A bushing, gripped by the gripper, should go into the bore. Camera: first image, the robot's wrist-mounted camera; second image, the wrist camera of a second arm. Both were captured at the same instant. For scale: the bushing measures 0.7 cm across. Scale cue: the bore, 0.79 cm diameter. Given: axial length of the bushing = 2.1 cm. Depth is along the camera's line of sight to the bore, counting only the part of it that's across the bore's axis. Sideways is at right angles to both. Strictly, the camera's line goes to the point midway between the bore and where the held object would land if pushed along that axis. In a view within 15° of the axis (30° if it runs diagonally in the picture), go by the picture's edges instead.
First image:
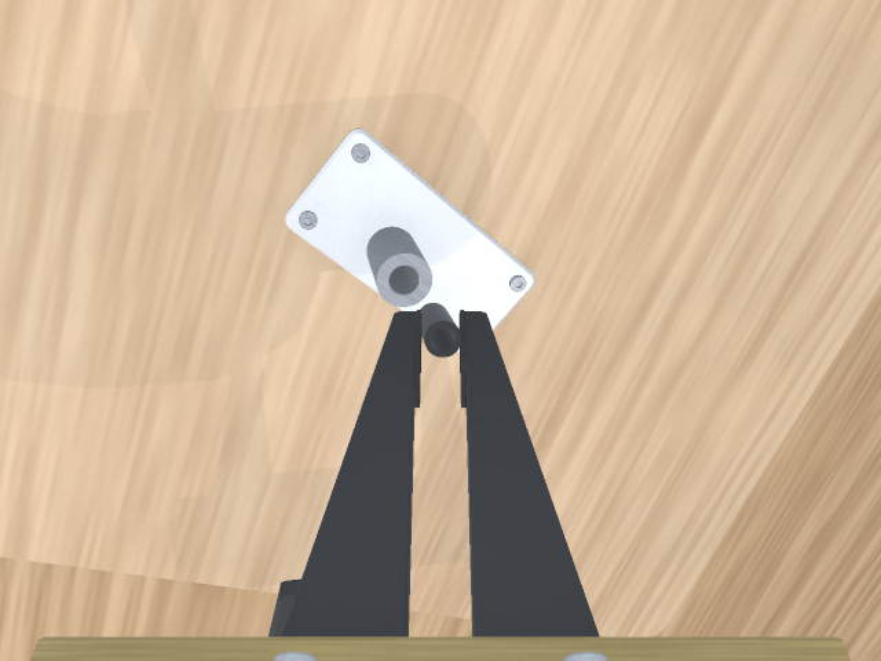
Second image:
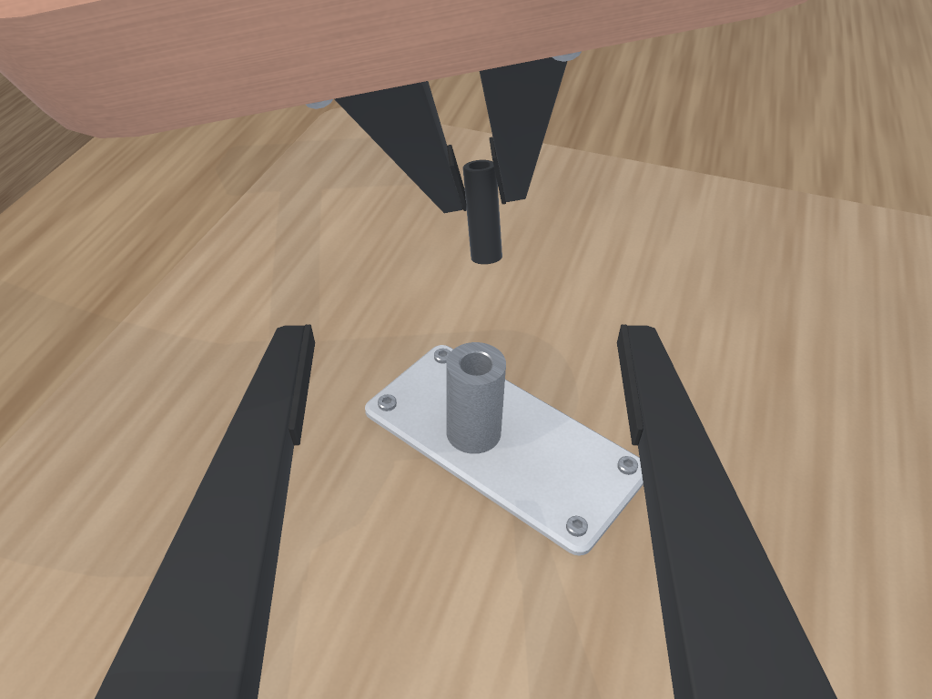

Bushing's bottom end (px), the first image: [433, 318]
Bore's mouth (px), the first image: [404, 280]
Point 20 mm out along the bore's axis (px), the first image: [417, 309]
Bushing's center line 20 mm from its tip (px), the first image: [442, 338]
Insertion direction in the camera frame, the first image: [-0.20, -0.40, 0.90]
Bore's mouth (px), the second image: [476, 363]
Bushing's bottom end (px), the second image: [486, 257]
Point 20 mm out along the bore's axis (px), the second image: [478, 301]
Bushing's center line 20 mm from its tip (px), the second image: [479, 170]
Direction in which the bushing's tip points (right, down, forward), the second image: [0.08, 0.84, 0.54]
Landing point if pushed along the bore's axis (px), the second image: [482, 356]
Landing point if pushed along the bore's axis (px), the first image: [410, 272]

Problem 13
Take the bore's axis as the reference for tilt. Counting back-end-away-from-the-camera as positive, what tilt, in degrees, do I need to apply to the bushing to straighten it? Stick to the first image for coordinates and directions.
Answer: 13 degrees

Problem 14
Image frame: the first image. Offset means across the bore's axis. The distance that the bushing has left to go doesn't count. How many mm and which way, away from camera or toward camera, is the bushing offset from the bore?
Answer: 1.3 mm toward the camera.

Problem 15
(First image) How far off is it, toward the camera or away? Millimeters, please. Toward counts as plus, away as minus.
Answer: +1.3 mm
